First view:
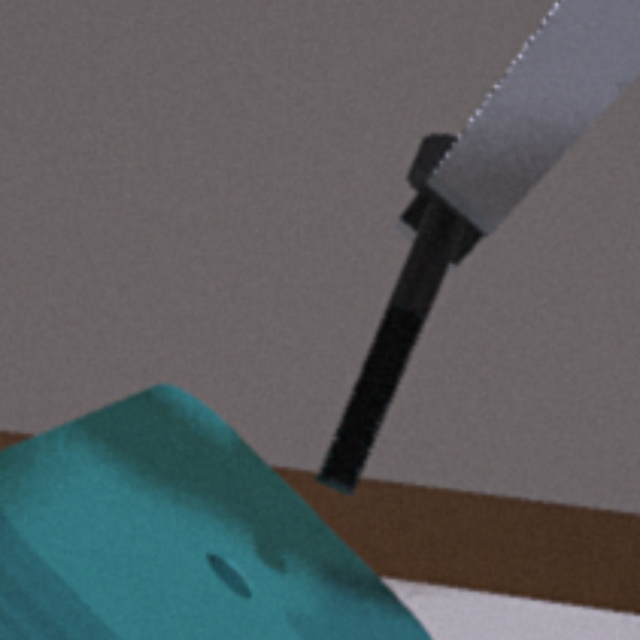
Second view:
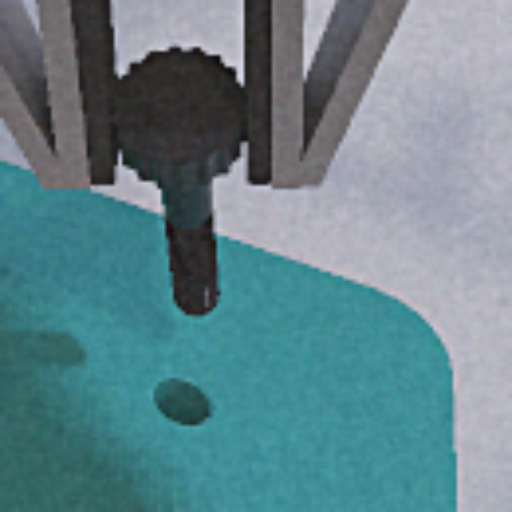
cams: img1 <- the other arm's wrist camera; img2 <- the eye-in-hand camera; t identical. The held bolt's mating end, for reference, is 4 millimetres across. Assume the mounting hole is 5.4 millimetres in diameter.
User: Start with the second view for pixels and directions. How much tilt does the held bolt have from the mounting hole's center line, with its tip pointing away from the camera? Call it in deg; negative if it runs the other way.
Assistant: 29
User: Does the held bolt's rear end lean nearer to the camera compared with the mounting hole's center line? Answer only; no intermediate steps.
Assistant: Yes
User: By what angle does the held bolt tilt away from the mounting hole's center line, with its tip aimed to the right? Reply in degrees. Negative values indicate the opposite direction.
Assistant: 13
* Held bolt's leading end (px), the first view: (334, 487)
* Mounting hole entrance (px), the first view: (231, 574)
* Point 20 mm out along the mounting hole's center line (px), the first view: (389, 420)
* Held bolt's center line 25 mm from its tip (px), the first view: (438, 236)
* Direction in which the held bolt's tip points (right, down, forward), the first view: [-0.38, 0.92, -0.14]
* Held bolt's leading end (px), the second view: (196, 296)
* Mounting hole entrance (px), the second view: (182, 399)
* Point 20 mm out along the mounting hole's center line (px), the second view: (271, 248)
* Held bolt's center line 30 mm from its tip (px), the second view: (180, 124)
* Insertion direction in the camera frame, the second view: [-0.40, 0.59, 0.70]
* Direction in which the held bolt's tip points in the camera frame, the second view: [0.00, 0.31, 0.95]
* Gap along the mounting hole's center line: 11.5 mm
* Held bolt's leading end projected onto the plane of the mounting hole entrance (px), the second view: (149, 381)
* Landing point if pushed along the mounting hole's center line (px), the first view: (246, 573)
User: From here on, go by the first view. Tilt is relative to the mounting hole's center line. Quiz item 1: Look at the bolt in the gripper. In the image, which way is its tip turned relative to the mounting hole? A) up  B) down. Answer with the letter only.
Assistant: B
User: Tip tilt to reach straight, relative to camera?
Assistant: 22° away from the camera.
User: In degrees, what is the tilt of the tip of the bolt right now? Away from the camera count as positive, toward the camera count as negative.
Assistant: -22°
